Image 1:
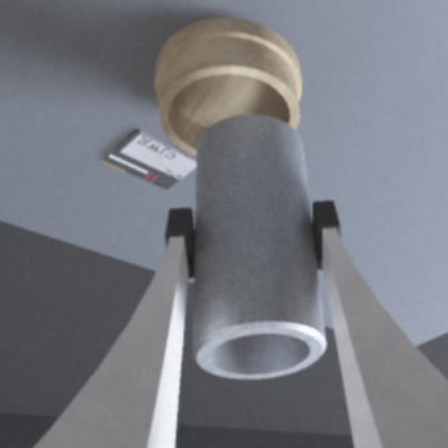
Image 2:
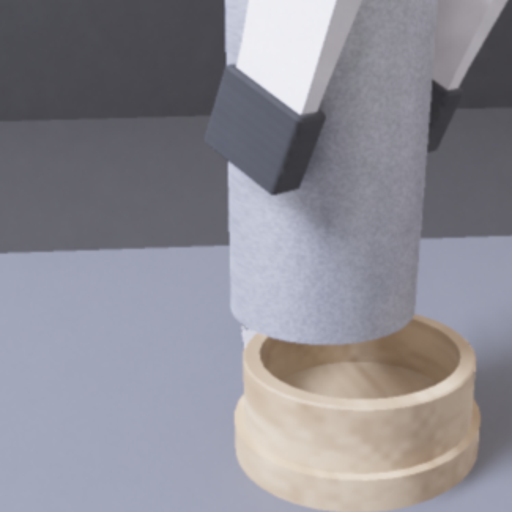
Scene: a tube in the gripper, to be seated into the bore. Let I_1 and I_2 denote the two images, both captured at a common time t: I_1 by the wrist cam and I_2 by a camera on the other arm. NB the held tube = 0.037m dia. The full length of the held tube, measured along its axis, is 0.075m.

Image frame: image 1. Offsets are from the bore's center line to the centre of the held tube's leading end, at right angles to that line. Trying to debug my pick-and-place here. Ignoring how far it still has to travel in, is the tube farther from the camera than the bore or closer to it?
Farther

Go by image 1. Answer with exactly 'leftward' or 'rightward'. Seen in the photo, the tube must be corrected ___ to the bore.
leftward
